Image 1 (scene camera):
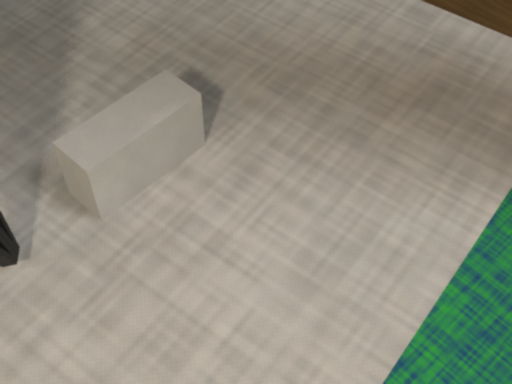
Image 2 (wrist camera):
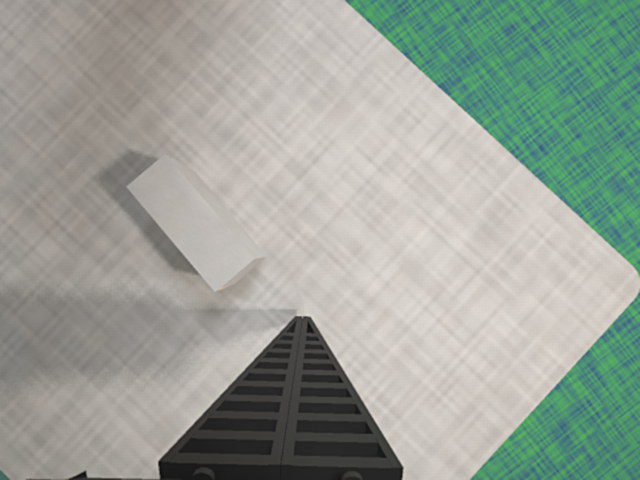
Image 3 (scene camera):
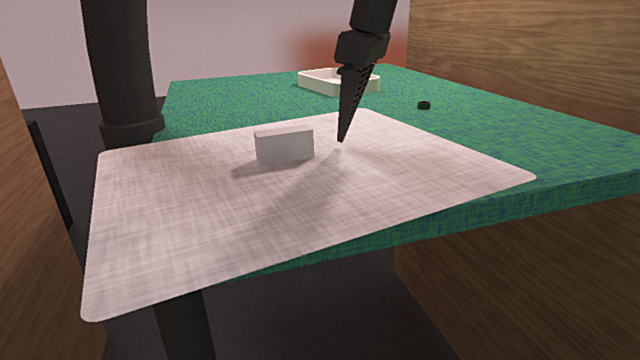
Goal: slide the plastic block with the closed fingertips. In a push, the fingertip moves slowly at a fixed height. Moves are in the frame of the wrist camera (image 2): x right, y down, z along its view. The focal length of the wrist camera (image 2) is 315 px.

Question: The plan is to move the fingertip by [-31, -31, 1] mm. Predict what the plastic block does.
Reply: It slides along with almost no turn.

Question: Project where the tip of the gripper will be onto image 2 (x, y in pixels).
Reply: [246, 264]

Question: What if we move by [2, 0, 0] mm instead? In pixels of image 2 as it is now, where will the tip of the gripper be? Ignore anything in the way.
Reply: [306, 321]
